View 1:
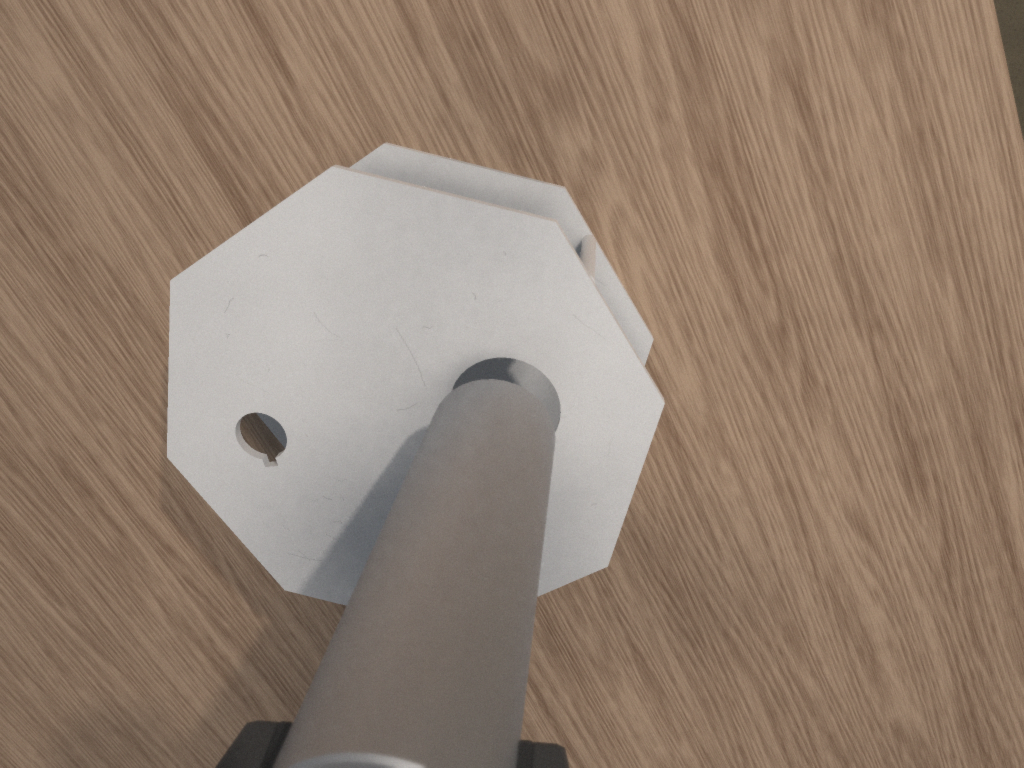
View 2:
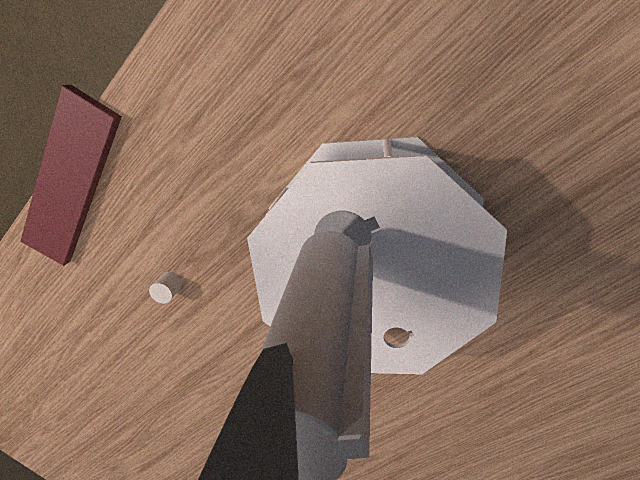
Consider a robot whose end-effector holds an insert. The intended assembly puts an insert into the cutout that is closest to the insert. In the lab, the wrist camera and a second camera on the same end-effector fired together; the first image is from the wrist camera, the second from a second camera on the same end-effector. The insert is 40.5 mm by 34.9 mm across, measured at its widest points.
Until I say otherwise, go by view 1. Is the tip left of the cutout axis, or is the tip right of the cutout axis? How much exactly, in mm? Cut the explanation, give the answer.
1.2 mm left
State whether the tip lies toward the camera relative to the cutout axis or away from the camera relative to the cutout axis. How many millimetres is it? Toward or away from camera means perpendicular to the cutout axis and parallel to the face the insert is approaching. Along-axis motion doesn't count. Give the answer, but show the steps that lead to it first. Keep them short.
View 1: tip at (493, 435), cutout at (504, 409)
View 2: tip at (330, 259), cutout at (342, 237)
Let g be the gap along the axis, d the offset away from view 1's camera, and s the offset to the right in view 1
s ≈ -1.2 mm
In view 1 it looks 7.7 mm out along the axis: 0.46 g + 0.89 d = 7.7
In view 2 it looks 13.0 mm out along the axis: 0.43 g - 0.19 d - 0.88 s = 13.0
Solving: g = 25.7 mm, d = -4.6 mm
So: 4.6 mm toward
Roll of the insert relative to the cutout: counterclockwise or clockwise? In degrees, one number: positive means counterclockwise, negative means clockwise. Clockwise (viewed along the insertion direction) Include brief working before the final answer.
Across its tip, its midline runs from (435, 430) to (552, 439)
Matched to the cutout, that would run from (436, 440) to (551, 428)
So it's rolled about 12° clockwise
So: -12
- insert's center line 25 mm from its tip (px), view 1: (480, 482)
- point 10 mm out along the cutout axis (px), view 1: (500, 424)
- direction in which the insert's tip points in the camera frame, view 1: [0.10, -0.41, 0.90]
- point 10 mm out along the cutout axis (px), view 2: (341, 244)
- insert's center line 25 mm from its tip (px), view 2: (325, 282)
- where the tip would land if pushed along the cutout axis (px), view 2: (335, 239)
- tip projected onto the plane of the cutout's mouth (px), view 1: (504, 395)
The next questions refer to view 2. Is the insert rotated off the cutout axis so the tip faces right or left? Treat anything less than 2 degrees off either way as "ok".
ok
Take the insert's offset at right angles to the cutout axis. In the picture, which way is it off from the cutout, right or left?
left
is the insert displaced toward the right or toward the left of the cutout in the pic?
toward the left
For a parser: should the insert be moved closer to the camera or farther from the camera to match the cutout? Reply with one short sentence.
It should be moved closer to the camera.
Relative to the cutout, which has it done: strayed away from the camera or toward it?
away
